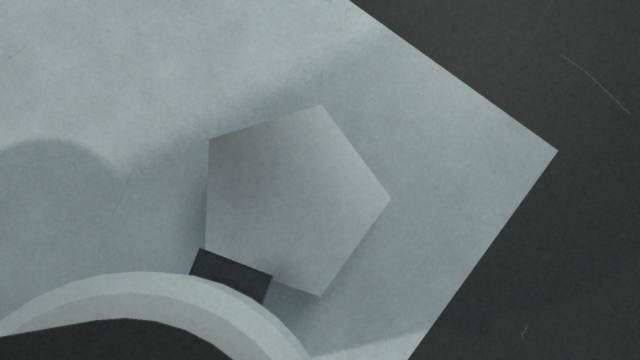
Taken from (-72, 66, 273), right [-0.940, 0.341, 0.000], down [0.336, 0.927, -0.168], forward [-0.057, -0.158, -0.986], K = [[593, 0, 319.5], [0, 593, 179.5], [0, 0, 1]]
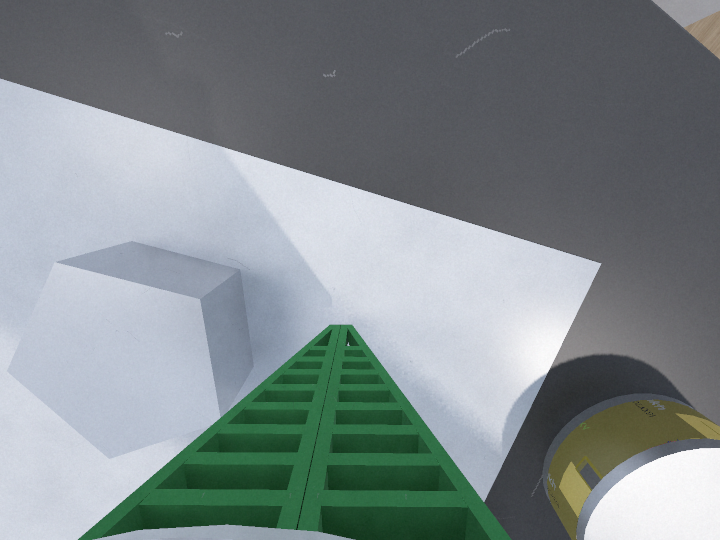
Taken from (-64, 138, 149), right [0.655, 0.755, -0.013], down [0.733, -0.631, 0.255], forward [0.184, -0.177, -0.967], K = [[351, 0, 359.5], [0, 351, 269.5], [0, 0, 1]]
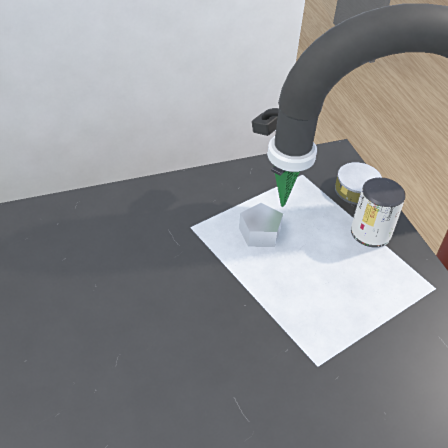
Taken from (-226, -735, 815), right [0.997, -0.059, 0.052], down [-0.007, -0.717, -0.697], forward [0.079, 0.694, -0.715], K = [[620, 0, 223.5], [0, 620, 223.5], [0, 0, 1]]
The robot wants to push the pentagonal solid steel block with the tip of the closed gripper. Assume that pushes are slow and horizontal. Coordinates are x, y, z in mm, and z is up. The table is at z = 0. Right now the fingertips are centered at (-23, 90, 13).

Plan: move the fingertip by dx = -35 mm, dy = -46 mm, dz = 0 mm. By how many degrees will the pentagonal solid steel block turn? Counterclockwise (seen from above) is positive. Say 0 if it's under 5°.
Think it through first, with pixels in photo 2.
The push goes from (341, 329) to (205, 335).
In photo 2, it goes mostly left.
The center of mass is at (151, 341). Projected to the push's height, it's at (161, 334).
The push's line passes through the center of mass.
Pushing left, through the center of mass, slides it with almost no turn.
Answer: 0

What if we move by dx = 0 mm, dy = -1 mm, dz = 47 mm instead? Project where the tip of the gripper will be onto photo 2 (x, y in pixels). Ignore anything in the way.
(328, 398)

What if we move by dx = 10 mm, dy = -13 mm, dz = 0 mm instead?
(332, 364)

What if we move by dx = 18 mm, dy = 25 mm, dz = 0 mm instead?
(414, 325)
